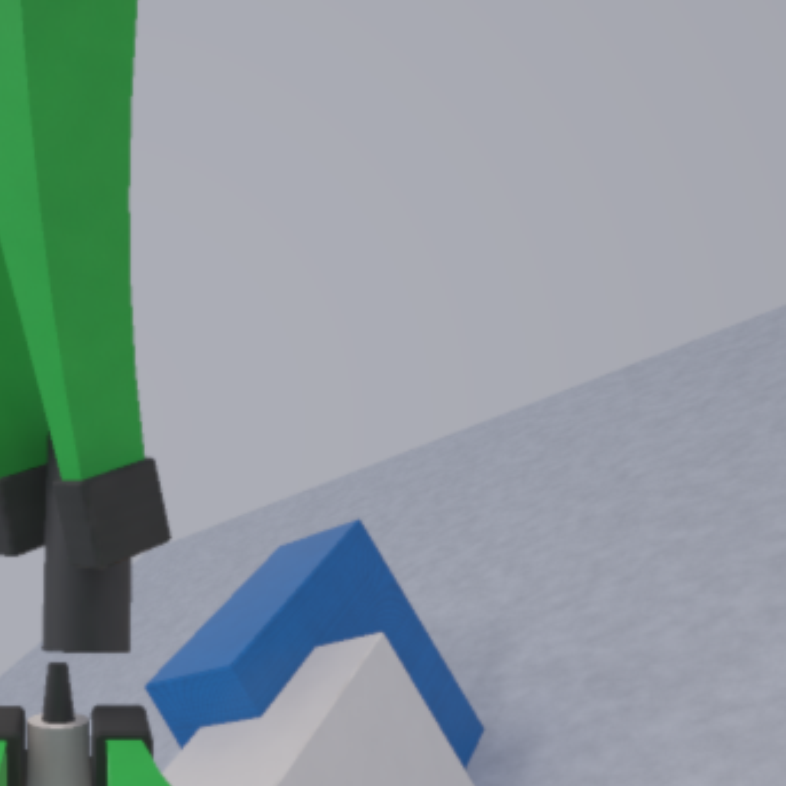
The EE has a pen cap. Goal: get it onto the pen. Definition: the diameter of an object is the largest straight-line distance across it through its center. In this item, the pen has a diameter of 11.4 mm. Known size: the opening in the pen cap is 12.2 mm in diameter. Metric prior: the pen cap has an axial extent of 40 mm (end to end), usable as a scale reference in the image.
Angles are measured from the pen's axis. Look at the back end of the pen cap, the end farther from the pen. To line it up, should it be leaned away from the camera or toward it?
Toward it
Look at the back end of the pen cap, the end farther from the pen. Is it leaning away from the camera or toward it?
Away
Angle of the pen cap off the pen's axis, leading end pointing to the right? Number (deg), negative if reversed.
-2
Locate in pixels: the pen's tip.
[57, 663]
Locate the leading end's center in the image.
[86, 652]
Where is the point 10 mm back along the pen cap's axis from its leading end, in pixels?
[87, 592]
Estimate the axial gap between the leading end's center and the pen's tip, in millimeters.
1.3
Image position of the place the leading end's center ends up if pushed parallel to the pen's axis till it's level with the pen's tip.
[86, 659]
